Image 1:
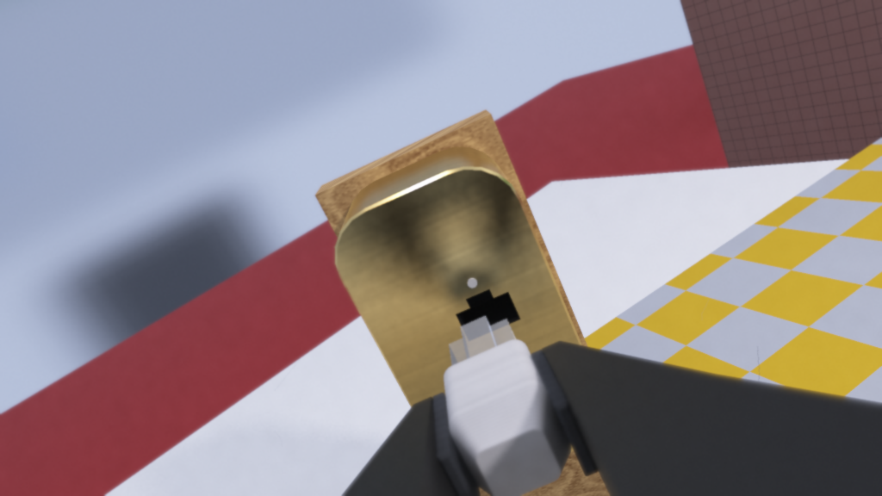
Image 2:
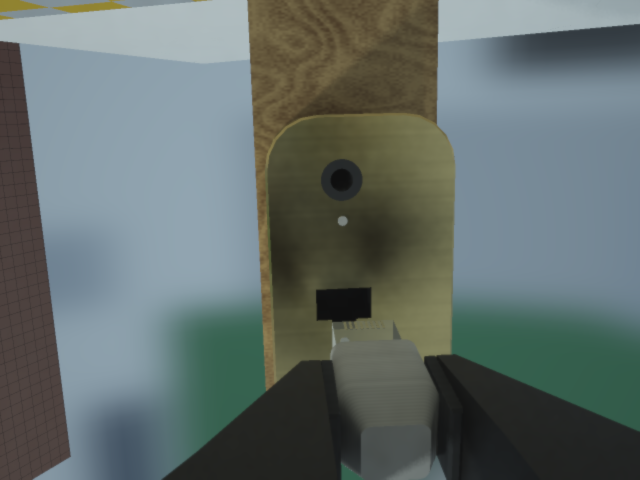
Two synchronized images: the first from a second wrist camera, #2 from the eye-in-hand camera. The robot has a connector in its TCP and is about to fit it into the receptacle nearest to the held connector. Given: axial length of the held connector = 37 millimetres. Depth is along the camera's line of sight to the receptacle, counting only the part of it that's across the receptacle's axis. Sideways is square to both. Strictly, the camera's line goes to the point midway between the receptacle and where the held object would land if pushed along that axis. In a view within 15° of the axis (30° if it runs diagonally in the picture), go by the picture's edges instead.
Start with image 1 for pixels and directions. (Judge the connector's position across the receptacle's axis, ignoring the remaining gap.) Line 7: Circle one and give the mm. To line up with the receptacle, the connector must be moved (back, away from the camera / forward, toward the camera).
Back, away from the camera, 1.5 mm
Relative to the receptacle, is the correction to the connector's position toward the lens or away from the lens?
Away from the lens
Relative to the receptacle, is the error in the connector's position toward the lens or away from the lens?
Toward the lens
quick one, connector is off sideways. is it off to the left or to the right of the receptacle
to the left
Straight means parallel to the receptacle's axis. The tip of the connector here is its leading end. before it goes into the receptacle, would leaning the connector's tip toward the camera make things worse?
no
